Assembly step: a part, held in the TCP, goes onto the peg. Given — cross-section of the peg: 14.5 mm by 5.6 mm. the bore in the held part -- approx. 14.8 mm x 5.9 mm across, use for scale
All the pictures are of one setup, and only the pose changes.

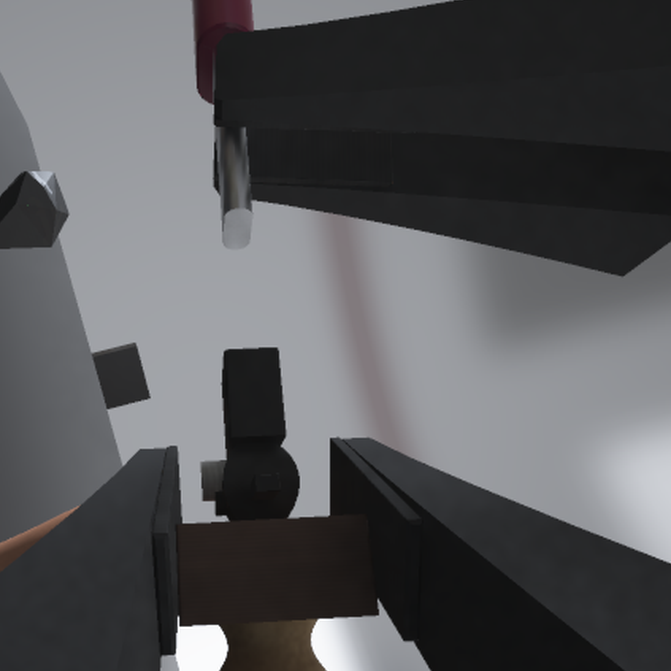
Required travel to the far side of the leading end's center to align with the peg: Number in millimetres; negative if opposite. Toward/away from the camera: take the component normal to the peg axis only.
0.0
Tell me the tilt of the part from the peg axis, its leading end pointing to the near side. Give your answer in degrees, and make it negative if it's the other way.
0
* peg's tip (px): [237, 230]

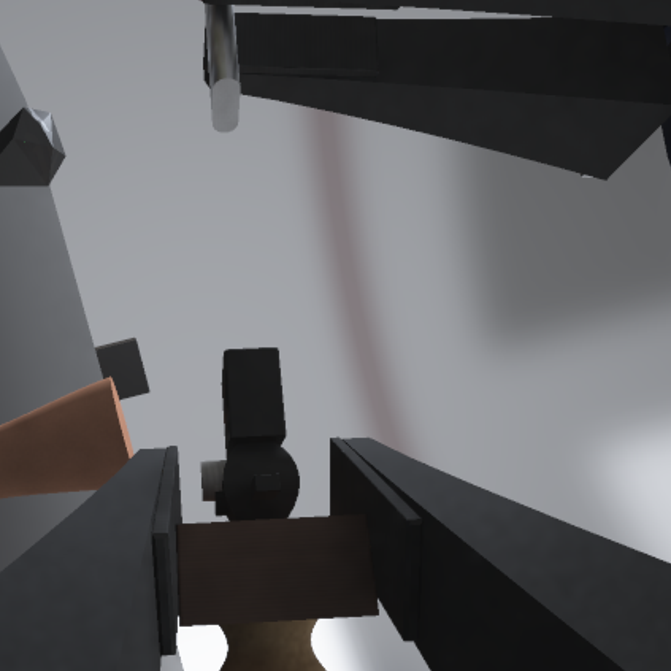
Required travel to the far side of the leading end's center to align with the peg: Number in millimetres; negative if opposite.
-4.1
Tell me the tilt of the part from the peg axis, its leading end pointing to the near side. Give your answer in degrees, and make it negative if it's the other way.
0
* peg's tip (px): [225, 107]

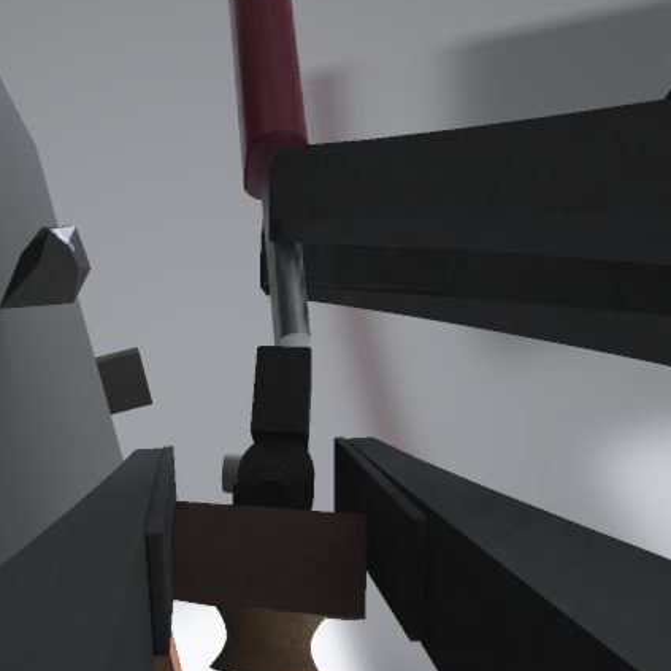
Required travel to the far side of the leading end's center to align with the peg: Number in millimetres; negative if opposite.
0.7
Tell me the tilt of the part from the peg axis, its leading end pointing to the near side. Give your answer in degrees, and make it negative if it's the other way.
-4
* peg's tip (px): [292, 348]

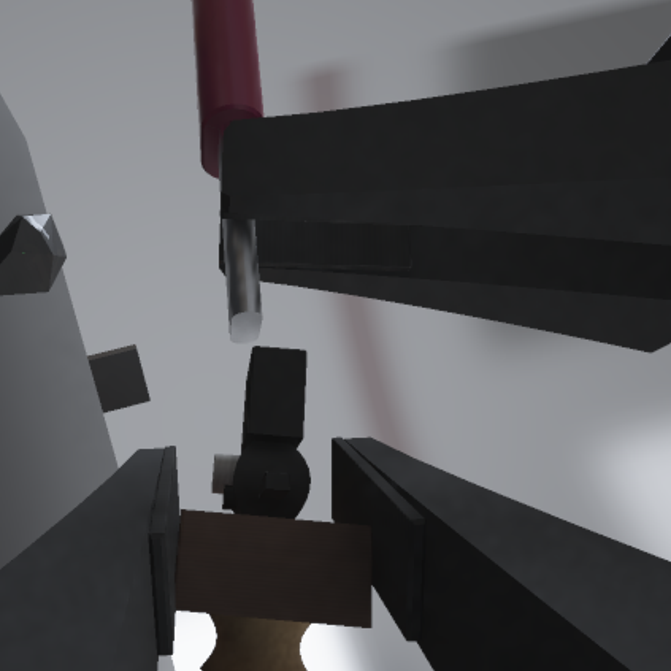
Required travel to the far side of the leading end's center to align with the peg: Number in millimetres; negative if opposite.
-3.1
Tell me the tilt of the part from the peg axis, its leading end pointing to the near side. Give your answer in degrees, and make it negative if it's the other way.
-1
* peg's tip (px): [245, 328]

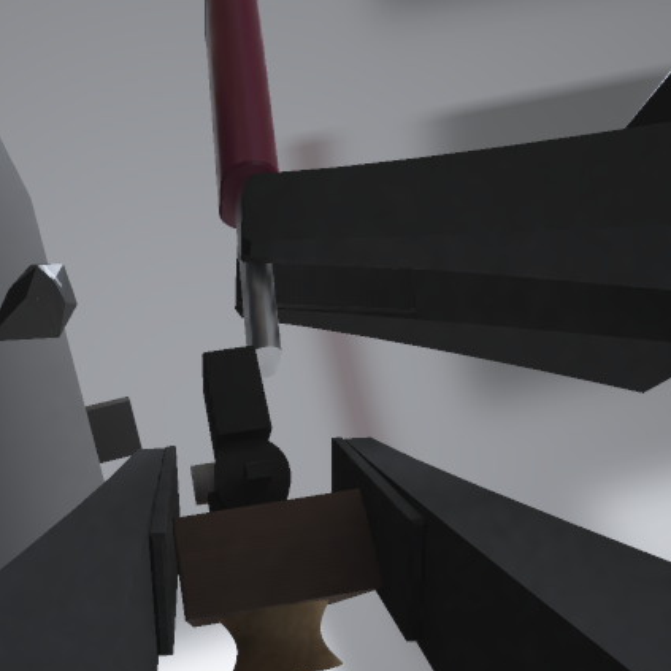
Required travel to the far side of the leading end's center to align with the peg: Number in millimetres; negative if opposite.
3.6
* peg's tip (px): [264, 363]

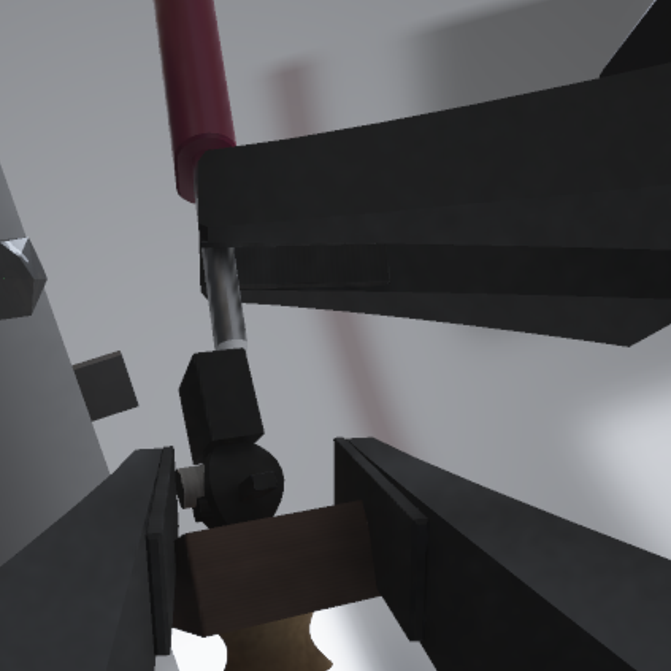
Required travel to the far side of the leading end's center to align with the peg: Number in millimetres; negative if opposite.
0.4
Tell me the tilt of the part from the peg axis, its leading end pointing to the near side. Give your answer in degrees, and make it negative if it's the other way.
1
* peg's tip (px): [231, 354]

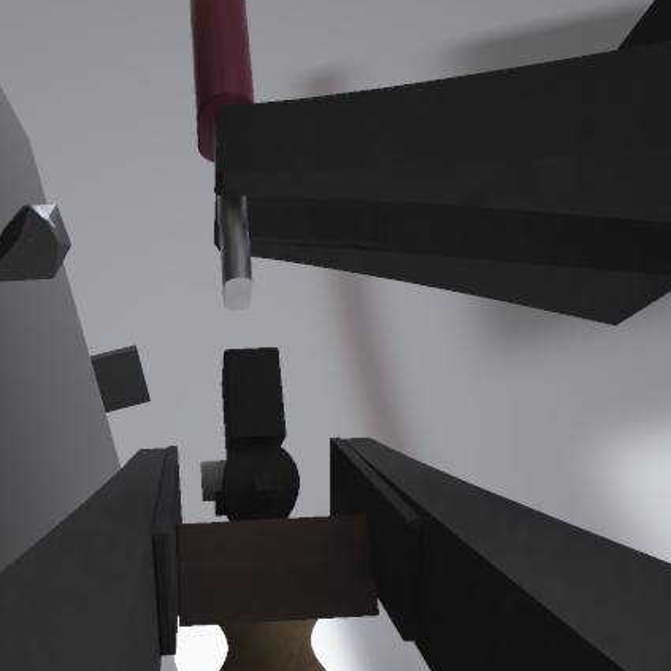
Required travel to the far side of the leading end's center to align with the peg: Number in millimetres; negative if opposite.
6.2
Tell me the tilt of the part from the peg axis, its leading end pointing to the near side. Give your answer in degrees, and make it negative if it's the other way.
0
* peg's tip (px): [237, 295]

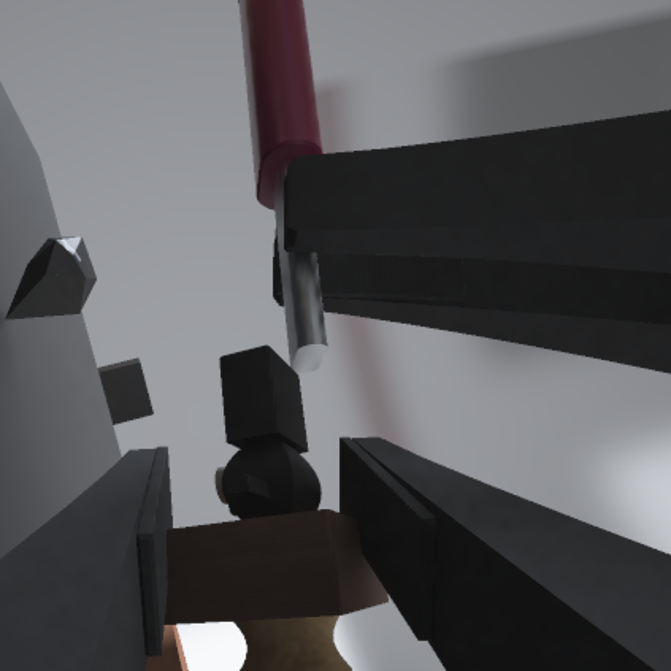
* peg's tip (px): [308, 359]
